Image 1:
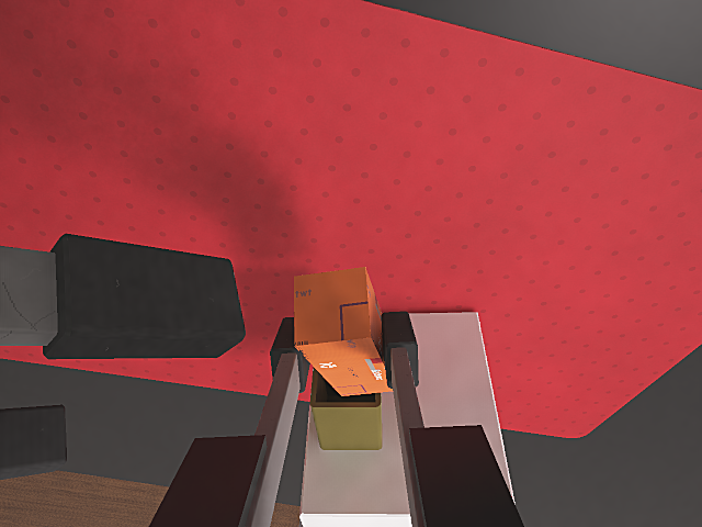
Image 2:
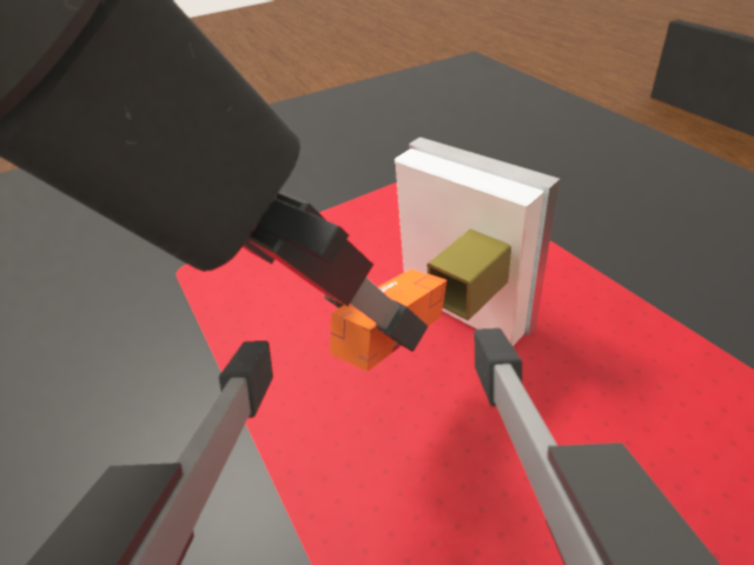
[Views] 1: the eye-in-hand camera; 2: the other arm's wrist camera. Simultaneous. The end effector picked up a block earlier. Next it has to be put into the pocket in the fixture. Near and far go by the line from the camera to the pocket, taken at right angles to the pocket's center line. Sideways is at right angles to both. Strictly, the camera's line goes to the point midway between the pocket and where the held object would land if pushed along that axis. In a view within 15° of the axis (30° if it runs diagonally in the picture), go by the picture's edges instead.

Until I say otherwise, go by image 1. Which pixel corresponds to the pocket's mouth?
(346, 376)
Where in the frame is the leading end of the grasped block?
(366, 366)
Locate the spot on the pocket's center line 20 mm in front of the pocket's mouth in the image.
(343, 349)
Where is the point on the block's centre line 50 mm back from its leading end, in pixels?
(343, 327)
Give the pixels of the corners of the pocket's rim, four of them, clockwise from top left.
(319, 352), (374, 351), (375, 402), (315, 402)
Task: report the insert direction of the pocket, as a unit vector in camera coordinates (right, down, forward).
[0.06, 0.70, 0.71]
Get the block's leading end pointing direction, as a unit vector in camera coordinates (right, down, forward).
[0.18, 0.44, 0.88]
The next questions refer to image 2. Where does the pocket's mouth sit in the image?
(448, 292)
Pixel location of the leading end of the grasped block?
(426, 292)
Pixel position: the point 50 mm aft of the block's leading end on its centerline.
(374, 325)
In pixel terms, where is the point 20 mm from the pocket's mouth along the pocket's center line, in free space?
(425, 311)
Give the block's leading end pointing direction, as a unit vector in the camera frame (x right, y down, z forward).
[0.58, -0.31, 0.75]
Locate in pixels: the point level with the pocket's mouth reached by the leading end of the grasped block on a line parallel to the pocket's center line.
(435, 284)
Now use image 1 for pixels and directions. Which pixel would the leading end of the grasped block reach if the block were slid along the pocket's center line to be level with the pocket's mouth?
(367, 377)
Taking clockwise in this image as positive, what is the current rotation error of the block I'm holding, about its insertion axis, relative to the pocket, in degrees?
-3°
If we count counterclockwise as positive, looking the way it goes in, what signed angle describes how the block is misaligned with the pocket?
3°
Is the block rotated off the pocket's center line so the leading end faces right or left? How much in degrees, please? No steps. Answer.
right, 8°
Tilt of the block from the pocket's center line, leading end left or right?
right
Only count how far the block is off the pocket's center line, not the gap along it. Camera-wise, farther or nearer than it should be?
Nearer
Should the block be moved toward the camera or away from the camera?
away from the camera
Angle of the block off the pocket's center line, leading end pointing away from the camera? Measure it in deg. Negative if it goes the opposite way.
17
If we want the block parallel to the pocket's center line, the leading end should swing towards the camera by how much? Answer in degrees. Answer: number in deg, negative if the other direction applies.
17
